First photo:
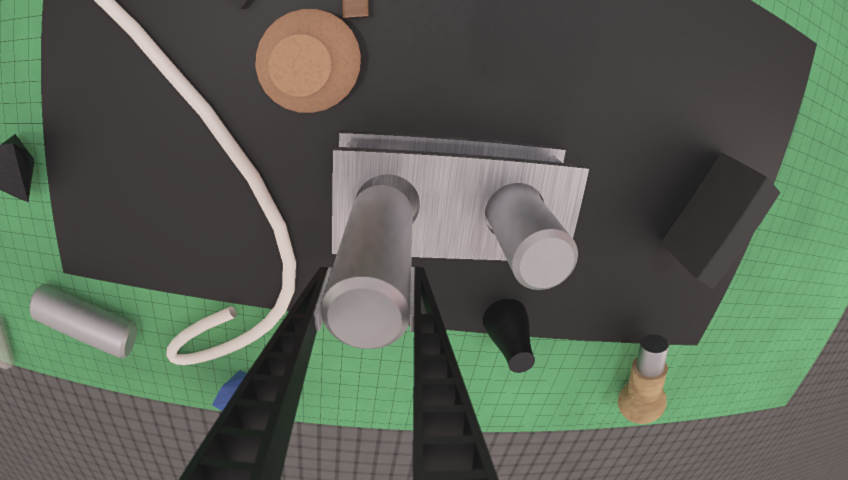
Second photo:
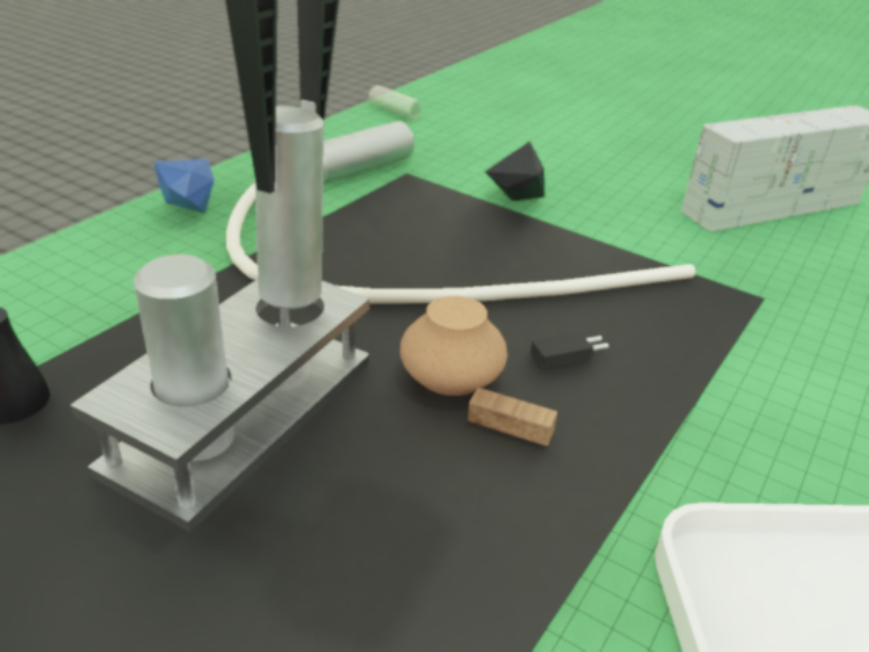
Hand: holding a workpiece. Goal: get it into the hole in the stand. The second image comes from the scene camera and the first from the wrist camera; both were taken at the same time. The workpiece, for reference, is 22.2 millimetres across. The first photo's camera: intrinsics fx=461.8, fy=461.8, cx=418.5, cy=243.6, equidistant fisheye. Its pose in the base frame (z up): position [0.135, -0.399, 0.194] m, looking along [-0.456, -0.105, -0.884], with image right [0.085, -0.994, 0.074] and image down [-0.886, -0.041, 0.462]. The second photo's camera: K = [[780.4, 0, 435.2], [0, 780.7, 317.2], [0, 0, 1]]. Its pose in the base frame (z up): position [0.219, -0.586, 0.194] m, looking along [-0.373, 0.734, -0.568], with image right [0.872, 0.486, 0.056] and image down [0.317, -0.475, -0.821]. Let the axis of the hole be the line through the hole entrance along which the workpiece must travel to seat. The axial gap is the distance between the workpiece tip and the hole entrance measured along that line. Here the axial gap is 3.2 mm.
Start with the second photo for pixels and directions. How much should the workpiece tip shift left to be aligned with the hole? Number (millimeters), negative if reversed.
+0.2

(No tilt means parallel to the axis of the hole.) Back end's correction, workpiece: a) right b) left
b

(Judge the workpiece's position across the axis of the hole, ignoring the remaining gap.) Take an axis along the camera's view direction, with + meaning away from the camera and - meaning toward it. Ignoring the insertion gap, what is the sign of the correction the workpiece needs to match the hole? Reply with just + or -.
-

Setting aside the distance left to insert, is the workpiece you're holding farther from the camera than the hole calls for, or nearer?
Farther

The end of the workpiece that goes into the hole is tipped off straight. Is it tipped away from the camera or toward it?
toward

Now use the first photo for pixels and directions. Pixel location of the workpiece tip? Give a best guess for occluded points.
x=382, y=211

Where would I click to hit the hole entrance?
x=387, y=205

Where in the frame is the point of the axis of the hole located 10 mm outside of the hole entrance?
x=387, y=216

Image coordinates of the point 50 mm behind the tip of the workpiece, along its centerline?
x=369, y=285

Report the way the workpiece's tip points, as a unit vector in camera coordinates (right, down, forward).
[0.00, -0.46, 0.89]

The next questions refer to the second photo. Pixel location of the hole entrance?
x=290, y=306

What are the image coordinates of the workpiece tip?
x=290, y=296

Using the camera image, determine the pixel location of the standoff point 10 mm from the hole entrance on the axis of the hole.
x=288, y=283

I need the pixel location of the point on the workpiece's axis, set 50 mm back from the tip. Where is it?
x=288, y=162

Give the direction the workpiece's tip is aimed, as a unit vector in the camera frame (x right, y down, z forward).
[-0.09, 0.85, 0.51]

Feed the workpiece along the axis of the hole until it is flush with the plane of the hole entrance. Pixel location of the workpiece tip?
x=290, y=303

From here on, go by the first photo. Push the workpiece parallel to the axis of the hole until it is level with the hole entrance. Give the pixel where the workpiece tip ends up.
x=382, y=208

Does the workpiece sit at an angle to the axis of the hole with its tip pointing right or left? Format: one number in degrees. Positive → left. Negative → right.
-4.1

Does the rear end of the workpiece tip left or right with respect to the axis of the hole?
Left
